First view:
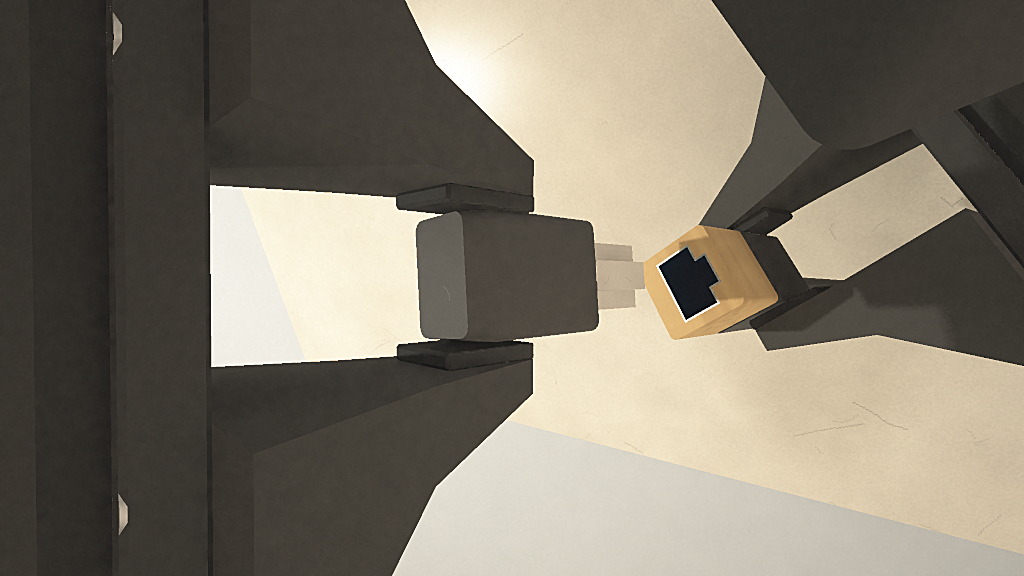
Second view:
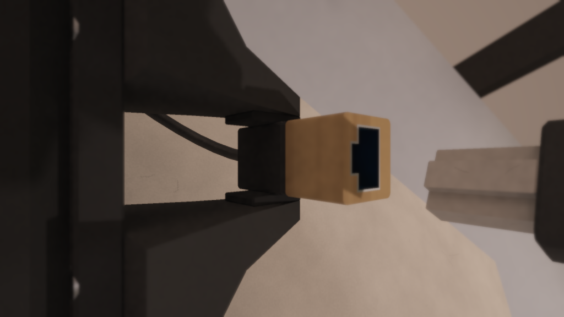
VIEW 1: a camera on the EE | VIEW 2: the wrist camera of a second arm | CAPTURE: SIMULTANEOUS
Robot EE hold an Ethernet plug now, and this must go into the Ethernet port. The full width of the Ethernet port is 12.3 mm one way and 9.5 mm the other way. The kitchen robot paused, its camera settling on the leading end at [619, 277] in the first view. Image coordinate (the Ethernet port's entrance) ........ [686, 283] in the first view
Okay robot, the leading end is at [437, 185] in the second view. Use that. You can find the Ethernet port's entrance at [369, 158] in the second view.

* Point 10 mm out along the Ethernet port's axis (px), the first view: [658, 283]
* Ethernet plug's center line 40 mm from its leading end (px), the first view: [456, 277]
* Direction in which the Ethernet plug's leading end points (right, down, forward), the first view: [0.71, -0.01, 0.70]
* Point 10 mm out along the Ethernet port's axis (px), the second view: [419, 158]
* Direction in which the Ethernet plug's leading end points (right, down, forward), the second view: [-0.63, 0.02, 0.78]
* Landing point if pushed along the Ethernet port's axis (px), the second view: [386, 181]
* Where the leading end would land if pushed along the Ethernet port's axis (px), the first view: [650, 278]
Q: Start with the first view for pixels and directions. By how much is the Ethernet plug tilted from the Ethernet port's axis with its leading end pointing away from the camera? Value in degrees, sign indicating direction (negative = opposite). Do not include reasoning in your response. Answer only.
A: 2
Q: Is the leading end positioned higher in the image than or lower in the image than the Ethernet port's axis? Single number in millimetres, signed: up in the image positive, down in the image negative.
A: 1.1
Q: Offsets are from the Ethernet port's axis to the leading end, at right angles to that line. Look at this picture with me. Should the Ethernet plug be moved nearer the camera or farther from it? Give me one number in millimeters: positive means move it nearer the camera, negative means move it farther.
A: +8.2 mm
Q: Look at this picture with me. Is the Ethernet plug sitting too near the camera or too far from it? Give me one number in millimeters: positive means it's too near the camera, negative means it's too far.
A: -8.2 mm
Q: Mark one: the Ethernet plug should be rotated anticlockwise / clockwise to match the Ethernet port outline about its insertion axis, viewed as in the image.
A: anticlockwise
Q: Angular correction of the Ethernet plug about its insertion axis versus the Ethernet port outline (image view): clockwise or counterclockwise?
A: counterclockwise
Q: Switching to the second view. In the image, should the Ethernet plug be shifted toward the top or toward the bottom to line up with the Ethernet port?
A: Toward the top
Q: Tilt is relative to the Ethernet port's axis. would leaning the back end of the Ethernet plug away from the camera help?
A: yes
